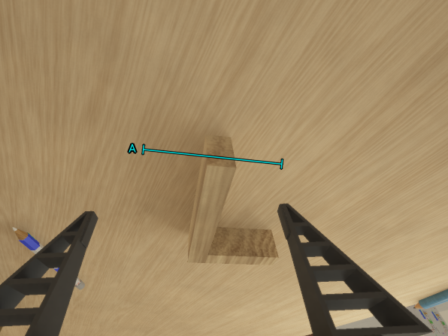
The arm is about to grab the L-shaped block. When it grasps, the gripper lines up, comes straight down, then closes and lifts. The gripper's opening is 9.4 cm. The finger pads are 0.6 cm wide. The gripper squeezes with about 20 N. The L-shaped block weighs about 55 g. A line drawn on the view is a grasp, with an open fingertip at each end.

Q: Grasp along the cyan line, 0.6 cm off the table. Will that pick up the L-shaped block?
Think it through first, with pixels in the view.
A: Open fingertips: [143, 149] and [281, 164]
Way in: clear.
The fingers overlap it by 2.3 cm from their tips.
Width at the pads: 1.6 cm
Once gripped, the pads press on it head-on.
Weight: about 55 g
Center of mass: [219, 224], 6.9 cm horizontally from the middle of where it's gripped
The pads can hold that.
Answer: Yes
